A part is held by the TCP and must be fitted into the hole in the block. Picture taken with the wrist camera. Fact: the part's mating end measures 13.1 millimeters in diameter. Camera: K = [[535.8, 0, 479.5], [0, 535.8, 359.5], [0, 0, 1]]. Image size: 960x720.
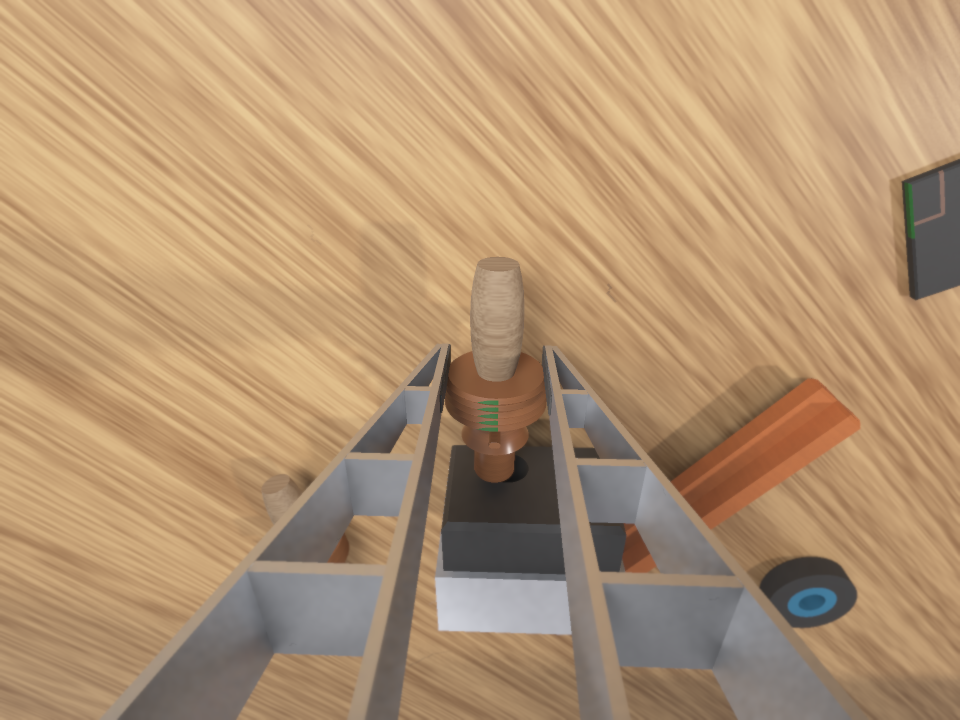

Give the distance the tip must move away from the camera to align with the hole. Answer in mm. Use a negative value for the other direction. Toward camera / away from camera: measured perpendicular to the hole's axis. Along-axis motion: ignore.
4.6
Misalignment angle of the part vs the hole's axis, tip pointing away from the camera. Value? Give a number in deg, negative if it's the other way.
0
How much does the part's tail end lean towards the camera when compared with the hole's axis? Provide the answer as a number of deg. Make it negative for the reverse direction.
0
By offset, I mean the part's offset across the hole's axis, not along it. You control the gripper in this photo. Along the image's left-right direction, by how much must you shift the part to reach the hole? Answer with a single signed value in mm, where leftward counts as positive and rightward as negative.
-4.3 mm
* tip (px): (494, 469)
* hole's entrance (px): (506, 467)
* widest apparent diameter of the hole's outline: 43 px
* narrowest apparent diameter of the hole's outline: 29 px
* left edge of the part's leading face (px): (475, 468)
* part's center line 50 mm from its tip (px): (496, 337)
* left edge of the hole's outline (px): (485, 466)
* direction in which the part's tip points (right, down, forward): [0.00, 0.86, 0.51]
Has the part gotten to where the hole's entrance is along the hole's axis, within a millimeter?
no
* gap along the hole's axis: 3.2 mm
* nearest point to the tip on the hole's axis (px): (507, 460)
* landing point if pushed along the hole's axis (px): (494, 476)
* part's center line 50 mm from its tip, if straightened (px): (495, 337)
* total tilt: 0°
